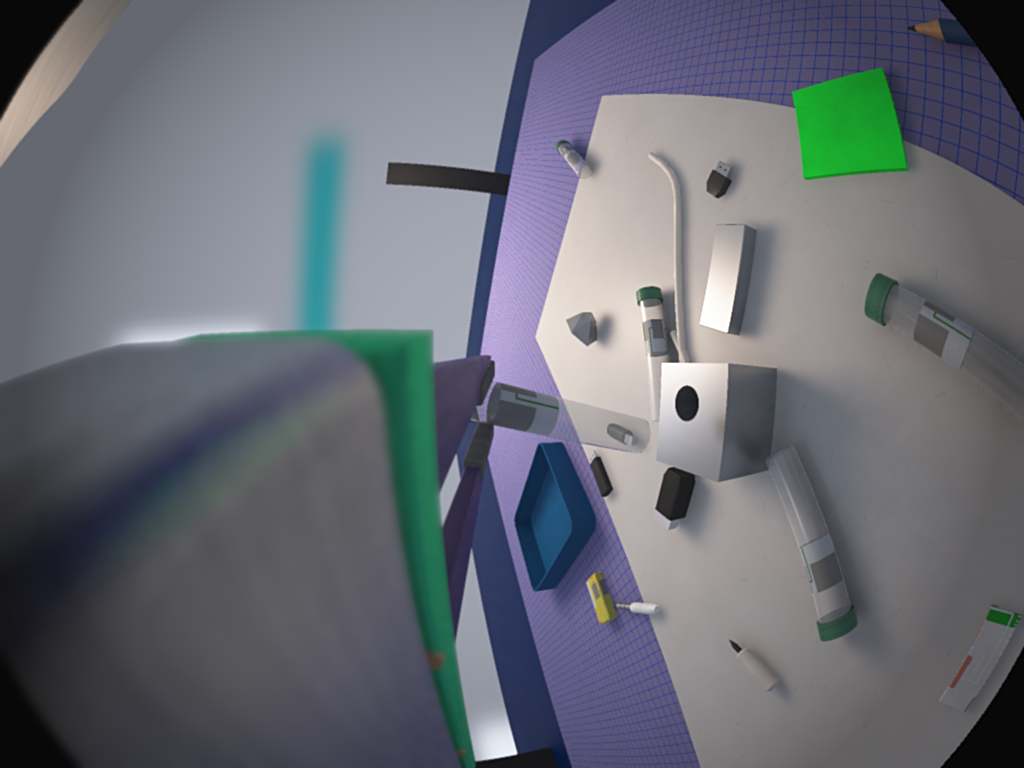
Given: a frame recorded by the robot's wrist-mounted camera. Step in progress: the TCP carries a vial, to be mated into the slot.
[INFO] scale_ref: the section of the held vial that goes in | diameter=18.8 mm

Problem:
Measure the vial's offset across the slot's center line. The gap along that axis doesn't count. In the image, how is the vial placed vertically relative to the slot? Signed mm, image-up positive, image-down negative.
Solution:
-17.1 mm
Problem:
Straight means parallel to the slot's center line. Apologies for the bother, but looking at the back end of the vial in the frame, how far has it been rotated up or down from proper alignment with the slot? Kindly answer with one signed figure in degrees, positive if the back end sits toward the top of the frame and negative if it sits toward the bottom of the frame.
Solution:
+12°
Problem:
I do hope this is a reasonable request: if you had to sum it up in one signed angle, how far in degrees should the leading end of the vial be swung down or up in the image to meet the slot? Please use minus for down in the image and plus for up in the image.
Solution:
+12°
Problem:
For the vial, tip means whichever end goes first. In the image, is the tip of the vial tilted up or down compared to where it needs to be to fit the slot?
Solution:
down
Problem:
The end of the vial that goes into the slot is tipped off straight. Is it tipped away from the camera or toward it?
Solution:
away
